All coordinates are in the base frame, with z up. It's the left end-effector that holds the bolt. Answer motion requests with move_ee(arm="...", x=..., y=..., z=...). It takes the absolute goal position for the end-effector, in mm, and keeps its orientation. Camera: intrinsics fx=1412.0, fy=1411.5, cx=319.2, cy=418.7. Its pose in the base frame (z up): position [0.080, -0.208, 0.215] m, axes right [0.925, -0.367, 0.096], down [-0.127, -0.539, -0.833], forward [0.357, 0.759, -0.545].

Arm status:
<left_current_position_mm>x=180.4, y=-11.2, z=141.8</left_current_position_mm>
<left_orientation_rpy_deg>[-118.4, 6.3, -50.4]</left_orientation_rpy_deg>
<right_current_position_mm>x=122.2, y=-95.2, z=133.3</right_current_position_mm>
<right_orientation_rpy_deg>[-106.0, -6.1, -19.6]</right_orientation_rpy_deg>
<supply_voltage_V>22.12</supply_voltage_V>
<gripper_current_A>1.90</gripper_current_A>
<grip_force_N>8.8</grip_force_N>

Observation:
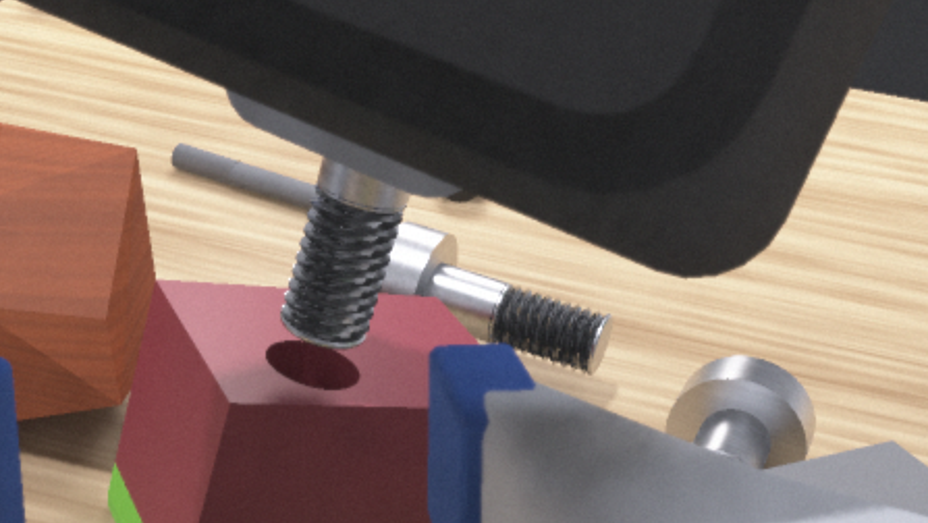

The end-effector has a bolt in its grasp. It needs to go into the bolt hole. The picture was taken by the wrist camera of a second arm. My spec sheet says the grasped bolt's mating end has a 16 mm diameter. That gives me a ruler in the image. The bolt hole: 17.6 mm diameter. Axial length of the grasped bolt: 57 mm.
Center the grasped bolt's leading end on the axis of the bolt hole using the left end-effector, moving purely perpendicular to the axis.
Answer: move_ee(arm="left", x=182.9, y=-7.1, z=141.4)
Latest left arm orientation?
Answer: [-118.4, 6.3, -50.4]
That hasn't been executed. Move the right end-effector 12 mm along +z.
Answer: move_ee(arm="right", x=122.2, y=-95.2, z=145.3)
